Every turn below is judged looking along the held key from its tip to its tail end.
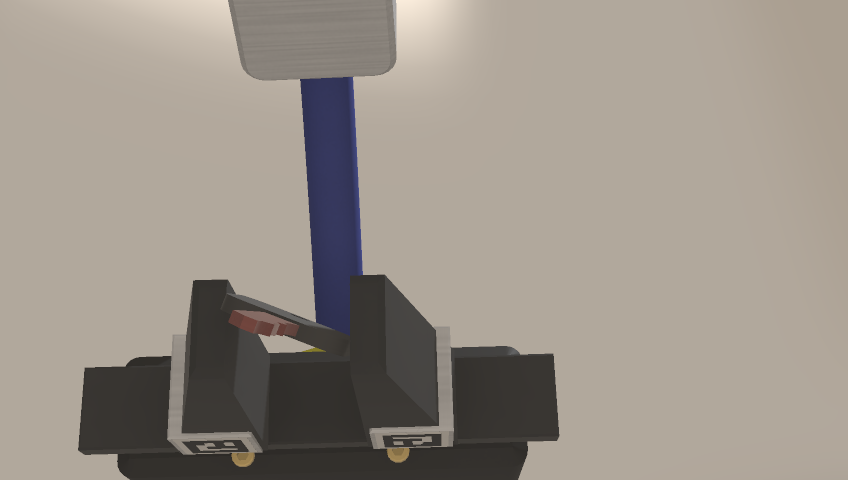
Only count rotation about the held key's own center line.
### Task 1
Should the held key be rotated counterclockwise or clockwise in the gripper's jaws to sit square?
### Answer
counterclockwise
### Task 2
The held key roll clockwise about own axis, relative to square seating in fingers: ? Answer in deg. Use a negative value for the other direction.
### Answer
23
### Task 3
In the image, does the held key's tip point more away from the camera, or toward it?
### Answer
toward
